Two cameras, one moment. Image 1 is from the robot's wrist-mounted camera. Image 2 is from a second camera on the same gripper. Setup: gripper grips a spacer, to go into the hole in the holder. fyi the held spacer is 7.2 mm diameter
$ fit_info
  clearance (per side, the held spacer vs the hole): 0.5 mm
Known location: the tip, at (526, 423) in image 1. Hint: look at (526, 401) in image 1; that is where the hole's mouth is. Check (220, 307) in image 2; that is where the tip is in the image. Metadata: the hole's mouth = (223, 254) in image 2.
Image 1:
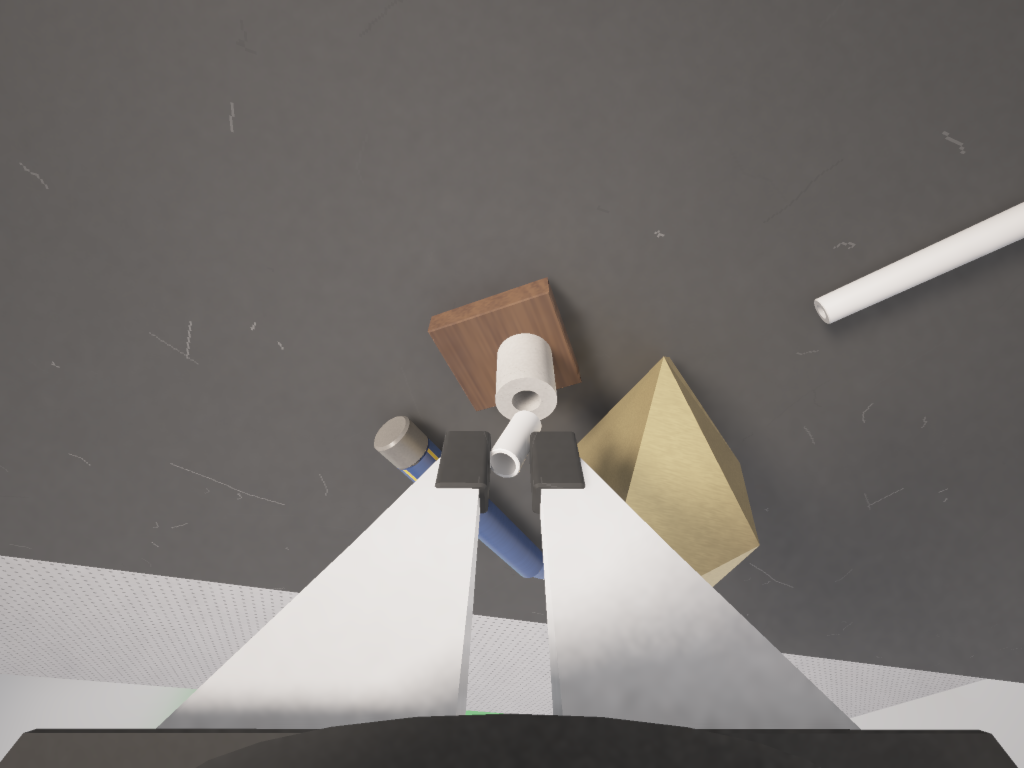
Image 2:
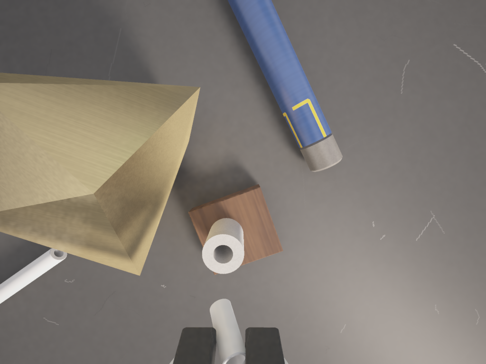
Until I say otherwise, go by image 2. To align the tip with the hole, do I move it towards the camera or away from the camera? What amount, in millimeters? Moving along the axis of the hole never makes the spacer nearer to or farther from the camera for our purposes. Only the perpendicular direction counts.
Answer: towards, 9.2 mm
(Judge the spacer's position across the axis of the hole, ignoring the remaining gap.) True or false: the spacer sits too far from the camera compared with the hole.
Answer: True
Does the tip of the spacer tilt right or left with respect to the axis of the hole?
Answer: left
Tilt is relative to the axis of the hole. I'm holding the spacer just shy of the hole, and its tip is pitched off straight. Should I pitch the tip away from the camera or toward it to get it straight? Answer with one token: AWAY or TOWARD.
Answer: AWAY
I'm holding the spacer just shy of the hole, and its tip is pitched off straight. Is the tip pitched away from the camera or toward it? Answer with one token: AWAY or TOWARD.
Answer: TOWARD
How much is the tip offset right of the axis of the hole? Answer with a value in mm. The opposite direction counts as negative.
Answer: 1.9
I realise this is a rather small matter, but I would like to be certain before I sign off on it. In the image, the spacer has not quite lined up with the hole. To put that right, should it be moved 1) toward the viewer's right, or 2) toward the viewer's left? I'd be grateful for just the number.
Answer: 2
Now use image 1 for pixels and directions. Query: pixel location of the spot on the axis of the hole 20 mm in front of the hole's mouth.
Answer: (528, 456)
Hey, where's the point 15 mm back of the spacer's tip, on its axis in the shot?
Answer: (505, 460)
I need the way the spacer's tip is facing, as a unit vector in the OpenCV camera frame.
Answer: [0.33, -0.43, 0.84]
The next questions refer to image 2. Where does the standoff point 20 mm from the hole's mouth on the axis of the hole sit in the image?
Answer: (217, 285)
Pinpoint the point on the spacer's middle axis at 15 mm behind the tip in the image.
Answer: (233, 356)
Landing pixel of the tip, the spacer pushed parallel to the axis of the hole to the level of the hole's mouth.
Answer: (224, 275)
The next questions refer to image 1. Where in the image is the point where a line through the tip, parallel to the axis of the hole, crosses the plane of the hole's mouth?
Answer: (524, 375)
